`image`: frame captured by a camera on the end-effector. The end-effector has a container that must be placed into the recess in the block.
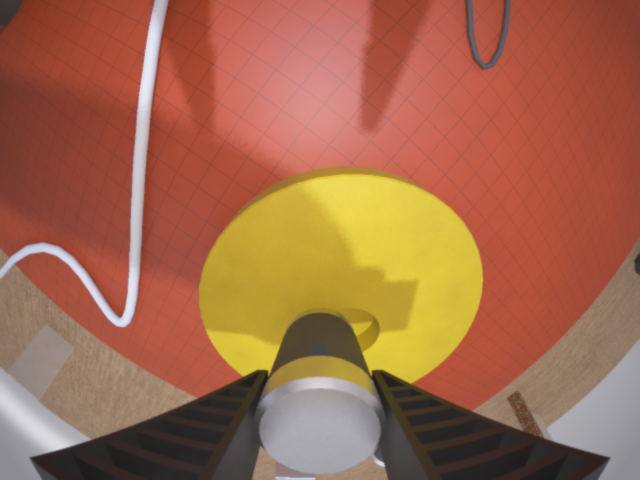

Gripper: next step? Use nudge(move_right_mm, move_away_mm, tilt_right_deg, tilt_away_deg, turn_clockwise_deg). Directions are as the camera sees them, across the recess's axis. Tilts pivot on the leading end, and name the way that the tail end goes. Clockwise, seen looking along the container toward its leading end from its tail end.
nudge(13.3, 5.4, -1, 25, 0)
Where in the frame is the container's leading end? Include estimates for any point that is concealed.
(319, 340)
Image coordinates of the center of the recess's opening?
(345, 334)
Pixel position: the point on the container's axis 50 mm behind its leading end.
(319, 392)
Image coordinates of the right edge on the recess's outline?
(379, 330)
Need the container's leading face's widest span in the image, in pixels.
62 px
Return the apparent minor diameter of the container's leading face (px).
57 px
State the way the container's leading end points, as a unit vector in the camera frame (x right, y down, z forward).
[0.00, 0.00, 1.00]
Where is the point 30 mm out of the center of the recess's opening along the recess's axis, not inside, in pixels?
(351, 379)
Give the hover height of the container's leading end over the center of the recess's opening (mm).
7.8 mm
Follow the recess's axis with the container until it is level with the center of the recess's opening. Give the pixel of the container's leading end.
(319, 329)
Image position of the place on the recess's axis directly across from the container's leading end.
(346, 345)
